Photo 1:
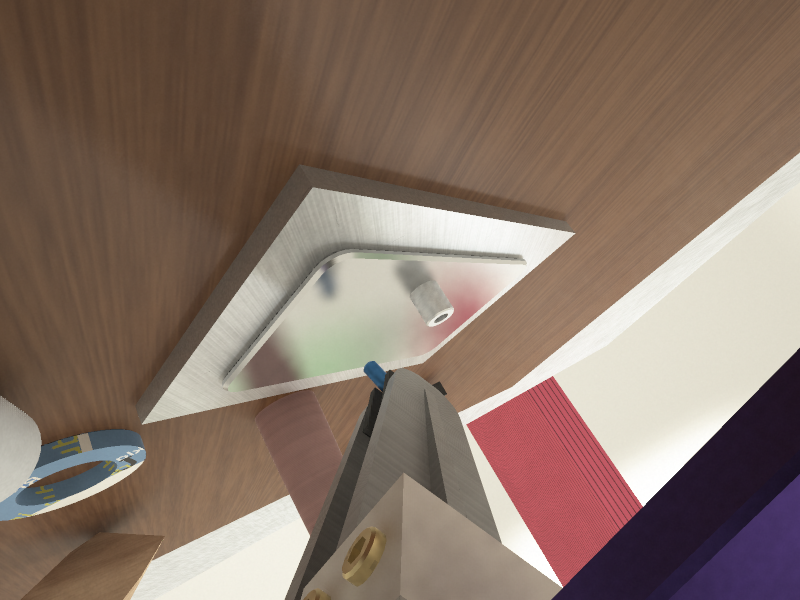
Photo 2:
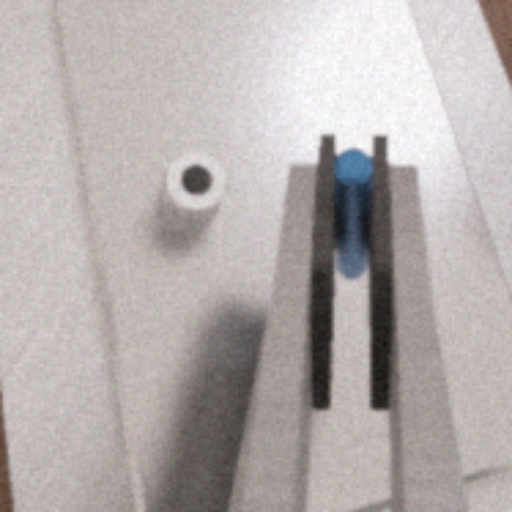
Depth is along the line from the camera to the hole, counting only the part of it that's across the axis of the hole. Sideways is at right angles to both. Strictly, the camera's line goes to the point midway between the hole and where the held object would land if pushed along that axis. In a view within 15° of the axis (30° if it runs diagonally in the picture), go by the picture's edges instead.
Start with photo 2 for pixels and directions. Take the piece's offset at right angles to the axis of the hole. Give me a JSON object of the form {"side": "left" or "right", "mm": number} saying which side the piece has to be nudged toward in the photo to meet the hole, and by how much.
{"side": "left", "mm": 23.2}
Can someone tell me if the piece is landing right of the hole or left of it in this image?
It's landing right of it.
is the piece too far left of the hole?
no
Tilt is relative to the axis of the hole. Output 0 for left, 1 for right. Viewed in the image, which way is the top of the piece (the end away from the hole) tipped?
0
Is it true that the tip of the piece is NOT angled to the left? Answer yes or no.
yes
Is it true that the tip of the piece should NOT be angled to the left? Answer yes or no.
no
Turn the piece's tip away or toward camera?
toward
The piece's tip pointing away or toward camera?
away
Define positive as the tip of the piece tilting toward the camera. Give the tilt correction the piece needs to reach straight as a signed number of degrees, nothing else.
9
